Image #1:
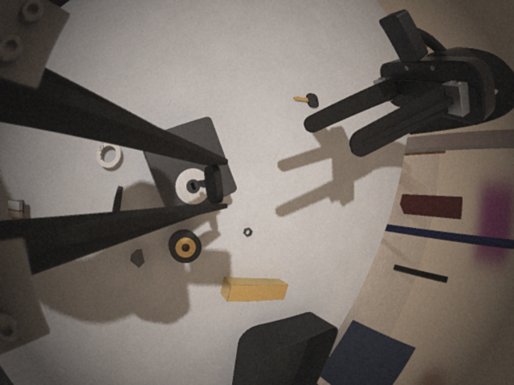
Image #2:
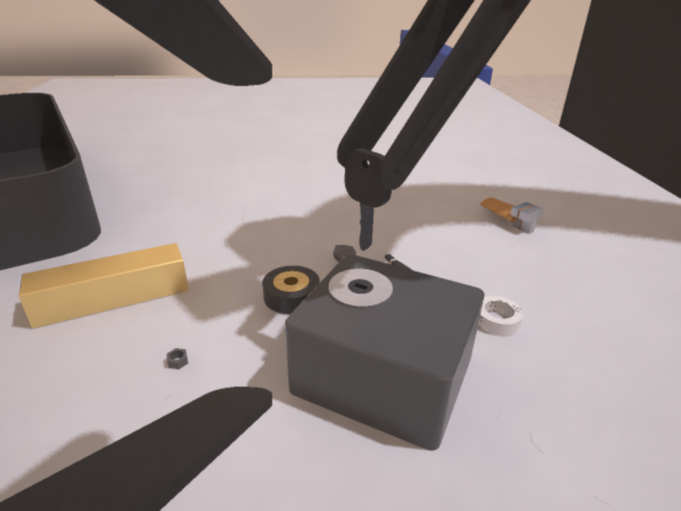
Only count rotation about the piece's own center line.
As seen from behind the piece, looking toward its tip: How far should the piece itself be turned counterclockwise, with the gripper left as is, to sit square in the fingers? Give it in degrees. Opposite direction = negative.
-8

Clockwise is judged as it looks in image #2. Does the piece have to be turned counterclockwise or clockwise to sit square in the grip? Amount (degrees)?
clockwise, 8 degrees

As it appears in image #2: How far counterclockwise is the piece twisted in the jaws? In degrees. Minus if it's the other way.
8

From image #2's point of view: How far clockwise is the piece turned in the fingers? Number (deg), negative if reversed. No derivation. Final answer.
-8
